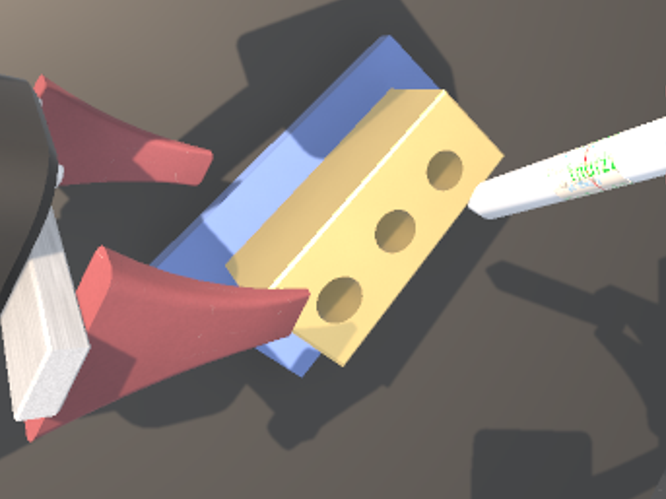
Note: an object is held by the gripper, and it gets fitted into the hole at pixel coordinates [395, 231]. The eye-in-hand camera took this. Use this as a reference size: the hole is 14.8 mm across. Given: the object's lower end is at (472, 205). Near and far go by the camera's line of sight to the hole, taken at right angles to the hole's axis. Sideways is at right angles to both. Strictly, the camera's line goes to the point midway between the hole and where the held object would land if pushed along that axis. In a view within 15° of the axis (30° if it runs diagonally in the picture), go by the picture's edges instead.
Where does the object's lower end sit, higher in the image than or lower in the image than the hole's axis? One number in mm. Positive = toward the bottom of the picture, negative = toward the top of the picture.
-18
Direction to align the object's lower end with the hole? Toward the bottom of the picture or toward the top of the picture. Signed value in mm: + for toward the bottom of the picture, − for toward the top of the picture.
18
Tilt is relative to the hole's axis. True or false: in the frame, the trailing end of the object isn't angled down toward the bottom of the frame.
True
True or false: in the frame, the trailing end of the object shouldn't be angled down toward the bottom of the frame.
False
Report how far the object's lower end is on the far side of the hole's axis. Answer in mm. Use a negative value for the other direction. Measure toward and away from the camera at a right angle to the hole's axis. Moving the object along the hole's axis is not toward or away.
17
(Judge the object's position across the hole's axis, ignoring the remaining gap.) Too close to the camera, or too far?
Too far.
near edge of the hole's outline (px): (377, 224)
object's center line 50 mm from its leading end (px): (560, 178)
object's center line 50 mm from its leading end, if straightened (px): (563, 234)
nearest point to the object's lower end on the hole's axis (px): (411, 239)
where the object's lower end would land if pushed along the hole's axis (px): (454, 199)
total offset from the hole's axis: 24 mm
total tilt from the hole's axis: 18°
